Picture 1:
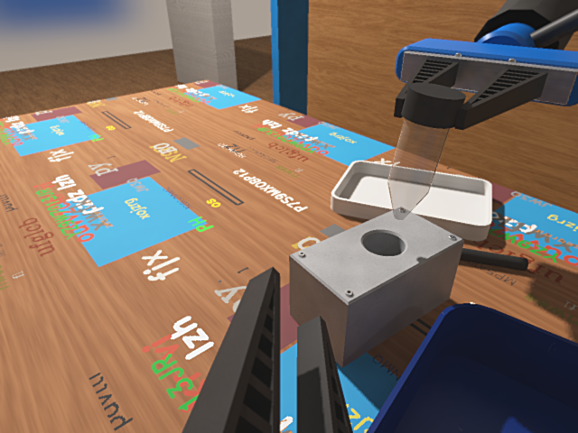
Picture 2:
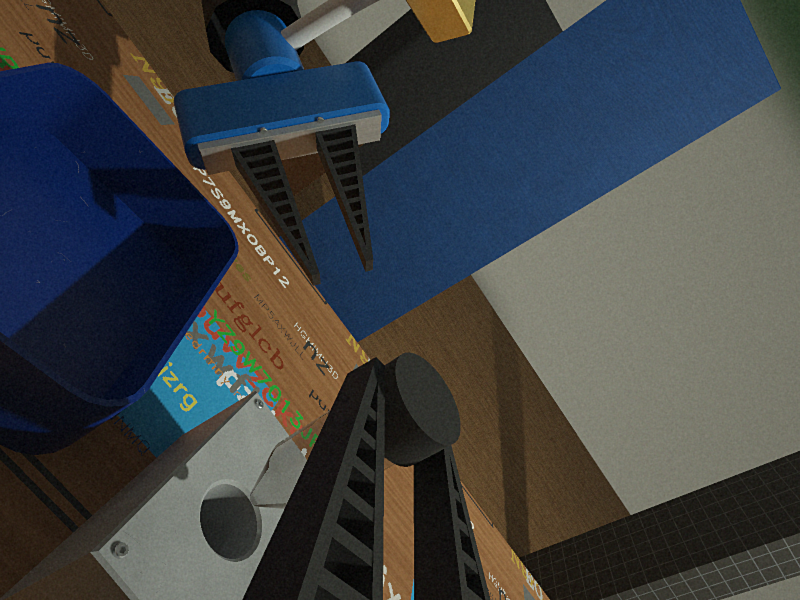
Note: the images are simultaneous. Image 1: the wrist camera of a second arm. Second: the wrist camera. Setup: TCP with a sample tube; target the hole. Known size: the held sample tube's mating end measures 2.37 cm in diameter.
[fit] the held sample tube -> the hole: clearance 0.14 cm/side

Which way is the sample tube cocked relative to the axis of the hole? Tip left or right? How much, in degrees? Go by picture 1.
7° left
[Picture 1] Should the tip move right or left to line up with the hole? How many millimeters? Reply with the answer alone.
6.5 mm left
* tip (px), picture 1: (398, 217)
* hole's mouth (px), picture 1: (384, 242)
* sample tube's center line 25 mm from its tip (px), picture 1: (409, 180)
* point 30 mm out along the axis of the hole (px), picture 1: (389, 200)
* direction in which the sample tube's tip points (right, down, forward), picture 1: [-0.11, 0.84, 0.53]
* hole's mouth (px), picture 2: (232, 518)
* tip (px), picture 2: (257, 497)
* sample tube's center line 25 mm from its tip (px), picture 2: (306, 469)
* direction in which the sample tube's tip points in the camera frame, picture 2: [-0.75, 0.53, 0.41]
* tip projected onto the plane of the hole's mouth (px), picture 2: (218, 517)
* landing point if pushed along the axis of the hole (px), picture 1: (394, 243)
